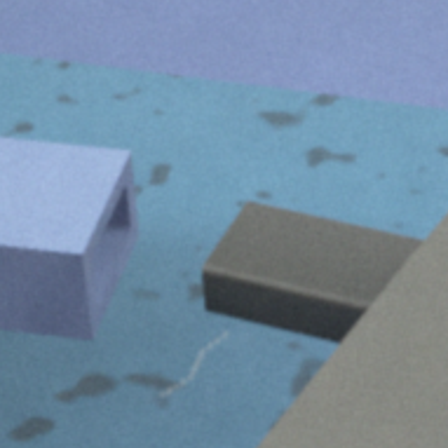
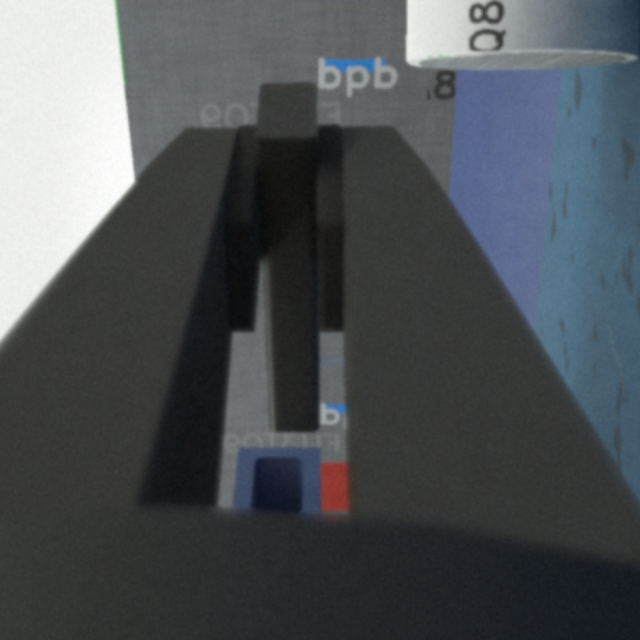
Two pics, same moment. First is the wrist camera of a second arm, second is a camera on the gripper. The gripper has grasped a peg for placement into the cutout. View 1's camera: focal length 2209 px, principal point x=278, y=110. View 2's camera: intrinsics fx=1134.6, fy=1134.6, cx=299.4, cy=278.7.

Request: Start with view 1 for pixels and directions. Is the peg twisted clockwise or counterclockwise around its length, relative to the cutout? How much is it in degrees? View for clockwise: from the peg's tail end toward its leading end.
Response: 0°
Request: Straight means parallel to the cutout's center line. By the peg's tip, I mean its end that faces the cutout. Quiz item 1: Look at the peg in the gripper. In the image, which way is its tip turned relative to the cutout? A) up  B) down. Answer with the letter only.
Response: A
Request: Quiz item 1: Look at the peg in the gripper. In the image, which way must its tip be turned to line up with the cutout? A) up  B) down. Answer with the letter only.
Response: B
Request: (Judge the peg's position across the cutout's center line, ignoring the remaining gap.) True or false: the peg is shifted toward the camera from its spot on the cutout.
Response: False
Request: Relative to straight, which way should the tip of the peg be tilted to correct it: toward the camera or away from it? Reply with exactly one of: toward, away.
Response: toward
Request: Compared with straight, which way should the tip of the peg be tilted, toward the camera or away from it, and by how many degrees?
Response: Toward the camera, 8°
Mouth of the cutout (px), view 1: x=112, y=244
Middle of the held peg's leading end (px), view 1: x=227, y=255
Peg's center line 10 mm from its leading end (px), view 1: x=323, y=277
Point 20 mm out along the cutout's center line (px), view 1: x=314, y=266
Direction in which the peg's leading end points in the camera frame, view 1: [-0.92, -0.19, 0.34]
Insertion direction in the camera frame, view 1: [-0.97, -0.09, 0.21]
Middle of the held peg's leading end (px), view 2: x=295, y=398
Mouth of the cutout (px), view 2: x=277, y=485
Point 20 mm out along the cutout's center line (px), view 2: x=273, y=343
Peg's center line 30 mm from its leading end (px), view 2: x=289, y=187
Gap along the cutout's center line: 11 mm
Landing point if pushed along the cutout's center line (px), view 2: x=296, y=471
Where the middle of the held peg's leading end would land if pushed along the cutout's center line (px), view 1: x=122, y=243
